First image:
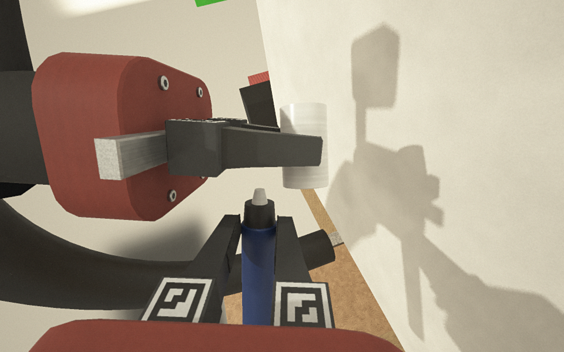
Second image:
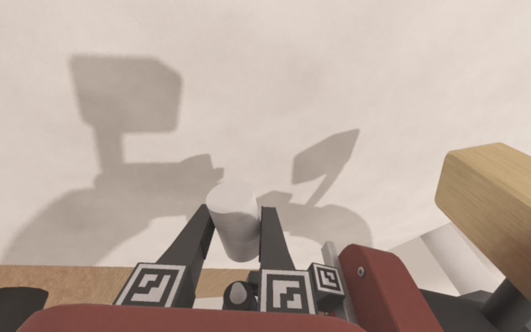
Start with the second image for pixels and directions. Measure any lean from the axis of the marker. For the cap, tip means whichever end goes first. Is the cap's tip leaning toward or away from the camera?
It's leaning away from the camera.

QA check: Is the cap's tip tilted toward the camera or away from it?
The tip is tilted 3° away from the camera.

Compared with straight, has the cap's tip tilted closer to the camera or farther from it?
Farther from the camera.

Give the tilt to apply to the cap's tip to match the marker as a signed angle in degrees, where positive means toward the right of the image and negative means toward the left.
-8°

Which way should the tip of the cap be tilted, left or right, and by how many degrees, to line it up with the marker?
Left, 8 degrees

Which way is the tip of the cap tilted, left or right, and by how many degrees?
Right, 8 degrees

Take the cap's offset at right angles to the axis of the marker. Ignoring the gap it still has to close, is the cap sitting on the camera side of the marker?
No

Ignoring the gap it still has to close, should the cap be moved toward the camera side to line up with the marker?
Yes

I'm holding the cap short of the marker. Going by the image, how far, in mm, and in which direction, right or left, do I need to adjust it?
6 mm, left

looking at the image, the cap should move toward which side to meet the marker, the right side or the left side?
the left side
